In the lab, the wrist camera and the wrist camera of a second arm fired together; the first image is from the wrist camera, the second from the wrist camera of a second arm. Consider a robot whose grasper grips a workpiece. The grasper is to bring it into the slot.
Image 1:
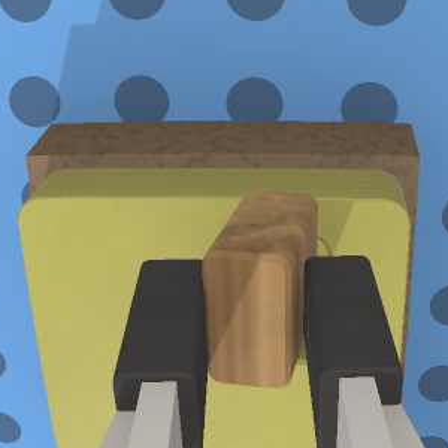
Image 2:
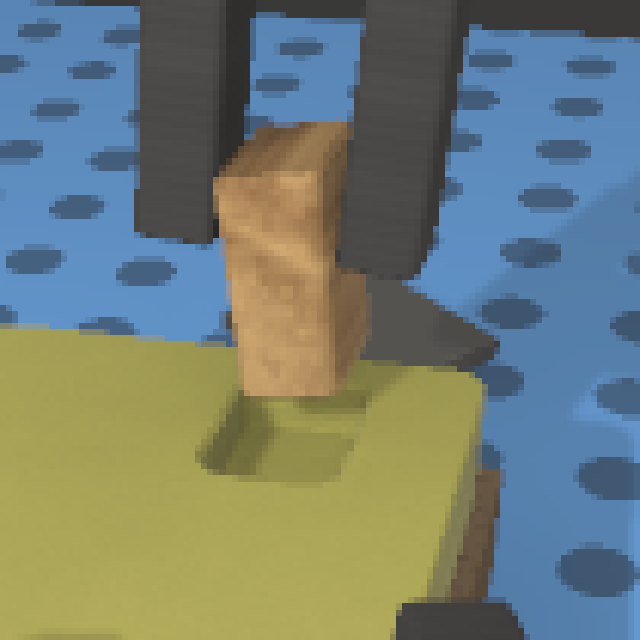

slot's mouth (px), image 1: (281,301)
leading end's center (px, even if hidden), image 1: (280,249)
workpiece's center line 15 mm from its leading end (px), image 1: (264,285)
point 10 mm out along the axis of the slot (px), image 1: (278,327)
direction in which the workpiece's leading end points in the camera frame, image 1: [0.17, -0.44, 0.88]
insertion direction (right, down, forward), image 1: [0.04, -0.46, 0.89]
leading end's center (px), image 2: (308,365)
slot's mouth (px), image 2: (287,425)
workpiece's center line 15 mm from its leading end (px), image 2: (296,254)
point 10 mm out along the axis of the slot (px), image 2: (288,353)
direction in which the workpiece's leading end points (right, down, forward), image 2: [0.14, 0.81, 0.57]
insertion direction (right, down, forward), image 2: [0.02, 0.79, 0.62]
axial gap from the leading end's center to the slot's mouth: 2.7 mm
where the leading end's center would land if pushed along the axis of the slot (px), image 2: (308,383)
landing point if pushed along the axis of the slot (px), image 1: (281,243)
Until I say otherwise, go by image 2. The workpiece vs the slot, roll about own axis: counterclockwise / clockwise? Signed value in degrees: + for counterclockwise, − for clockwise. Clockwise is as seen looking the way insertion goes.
0
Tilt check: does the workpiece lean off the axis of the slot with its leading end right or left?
right
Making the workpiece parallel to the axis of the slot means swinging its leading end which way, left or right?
left
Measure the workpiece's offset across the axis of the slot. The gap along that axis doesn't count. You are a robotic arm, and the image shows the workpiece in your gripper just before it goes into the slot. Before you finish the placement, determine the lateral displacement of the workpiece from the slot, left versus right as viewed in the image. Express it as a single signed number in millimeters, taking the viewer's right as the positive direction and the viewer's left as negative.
+2.7 mm
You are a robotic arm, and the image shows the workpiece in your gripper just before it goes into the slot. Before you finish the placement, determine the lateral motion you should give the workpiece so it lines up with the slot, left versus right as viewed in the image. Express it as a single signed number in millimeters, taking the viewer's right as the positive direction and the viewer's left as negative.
-2.7 mm
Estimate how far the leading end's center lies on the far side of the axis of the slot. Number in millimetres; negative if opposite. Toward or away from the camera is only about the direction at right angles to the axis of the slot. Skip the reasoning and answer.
11.4
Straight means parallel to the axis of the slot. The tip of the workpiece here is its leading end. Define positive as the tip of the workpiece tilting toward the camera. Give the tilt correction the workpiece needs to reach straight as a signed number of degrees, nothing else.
-3
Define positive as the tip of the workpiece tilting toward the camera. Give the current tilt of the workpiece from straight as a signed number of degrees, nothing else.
3
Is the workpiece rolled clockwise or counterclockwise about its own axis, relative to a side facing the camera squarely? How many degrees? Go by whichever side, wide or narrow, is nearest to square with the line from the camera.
16° clockwise
